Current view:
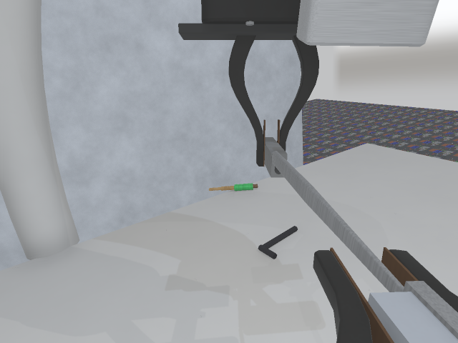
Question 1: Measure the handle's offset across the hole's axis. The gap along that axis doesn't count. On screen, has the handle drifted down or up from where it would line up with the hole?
Up

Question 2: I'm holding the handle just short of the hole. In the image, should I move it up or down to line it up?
down

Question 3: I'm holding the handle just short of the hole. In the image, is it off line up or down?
up

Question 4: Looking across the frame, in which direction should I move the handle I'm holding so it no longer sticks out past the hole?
To the right.

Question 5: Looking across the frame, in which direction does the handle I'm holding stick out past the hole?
To the left.

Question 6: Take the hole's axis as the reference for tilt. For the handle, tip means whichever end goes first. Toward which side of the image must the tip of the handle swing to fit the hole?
Right

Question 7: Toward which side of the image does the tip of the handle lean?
Left

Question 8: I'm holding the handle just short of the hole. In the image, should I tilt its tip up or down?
Down
